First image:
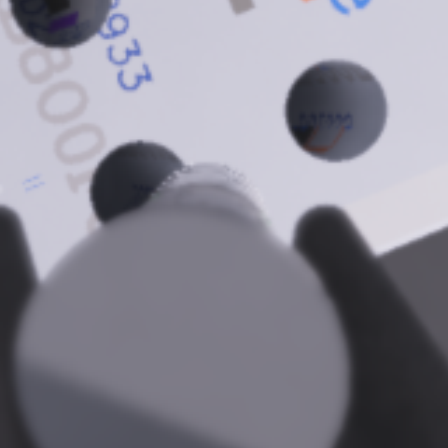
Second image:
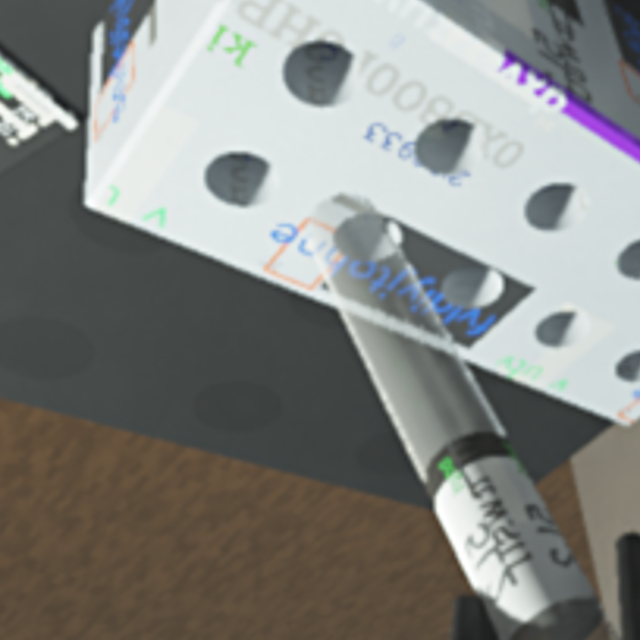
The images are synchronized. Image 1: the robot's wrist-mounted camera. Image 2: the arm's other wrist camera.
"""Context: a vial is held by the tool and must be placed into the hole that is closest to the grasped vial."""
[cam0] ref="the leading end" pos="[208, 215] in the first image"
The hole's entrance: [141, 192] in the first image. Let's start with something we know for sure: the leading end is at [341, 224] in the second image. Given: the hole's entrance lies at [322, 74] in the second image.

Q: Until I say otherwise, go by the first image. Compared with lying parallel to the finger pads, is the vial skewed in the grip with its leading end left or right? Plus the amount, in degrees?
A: 16° right

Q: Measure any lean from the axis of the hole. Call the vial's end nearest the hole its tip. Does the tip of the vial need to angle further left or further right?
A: Further left

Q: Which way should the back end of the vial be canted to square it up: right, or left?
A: It should be canted right.

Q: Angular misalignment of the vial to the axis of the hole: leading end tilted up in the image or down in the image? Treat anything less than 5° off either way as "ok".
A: ok

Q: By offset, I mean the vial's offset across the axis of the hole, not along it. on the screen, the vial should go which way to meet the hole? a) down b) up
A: b

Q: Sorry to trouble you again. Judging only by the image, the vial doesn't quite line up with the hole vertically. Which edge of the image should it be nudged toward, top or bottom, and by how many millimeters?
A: Top, 1.1 mm

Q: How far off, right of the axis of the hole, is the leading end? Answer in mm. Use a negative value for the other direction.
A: -1.1
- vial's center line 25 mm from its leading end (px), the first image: [205, 233]
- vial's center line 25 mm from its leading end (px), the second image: [395, 326]
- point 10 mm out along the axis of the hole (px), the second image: [326, 114]
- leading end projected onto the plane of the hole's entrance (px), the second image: [323, 67]
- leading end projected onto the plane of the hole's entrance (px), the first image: [132, 200]

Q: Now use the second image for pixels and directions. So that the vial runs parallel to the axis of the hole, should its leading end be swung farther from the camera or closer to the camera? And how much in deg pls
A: 9° closer
